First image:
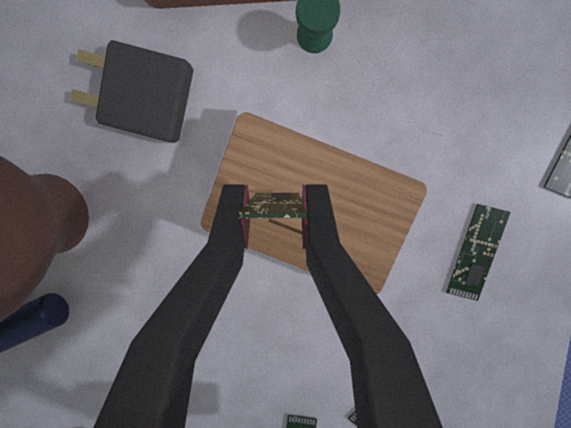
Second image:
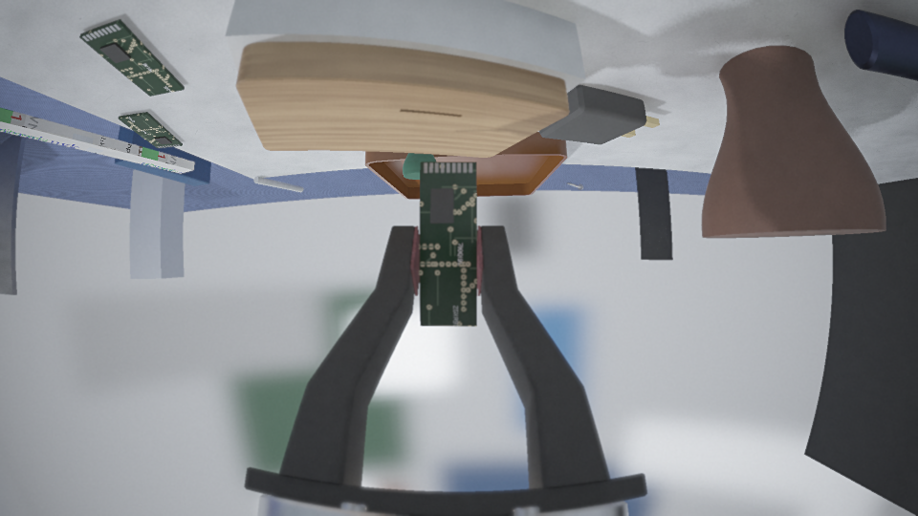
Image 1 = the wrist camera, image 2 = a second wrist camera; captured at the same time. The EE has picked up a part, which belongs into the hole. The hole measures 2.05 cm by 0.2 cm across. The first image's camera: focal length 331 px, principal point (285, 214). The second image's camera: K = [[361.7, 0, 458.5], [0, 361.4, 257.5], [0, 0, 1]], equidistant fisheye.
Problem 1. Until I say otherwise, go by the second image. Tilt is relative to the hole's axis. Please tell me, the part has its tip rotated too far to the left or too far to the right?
Too far to the right.

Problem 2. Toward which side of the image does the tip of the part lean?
Right

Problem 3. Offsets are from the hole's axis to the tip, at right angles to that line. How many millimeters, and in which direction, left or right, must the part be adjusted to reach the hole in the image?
5.2 mm, left

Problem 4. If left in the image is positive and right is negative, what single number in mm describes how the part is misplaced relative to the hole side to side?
-5.2 mm

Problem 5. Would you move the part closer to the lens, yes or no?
Yes

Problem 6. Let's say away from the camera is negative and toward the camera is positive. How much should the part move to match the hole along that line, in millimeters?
+18.0 mm
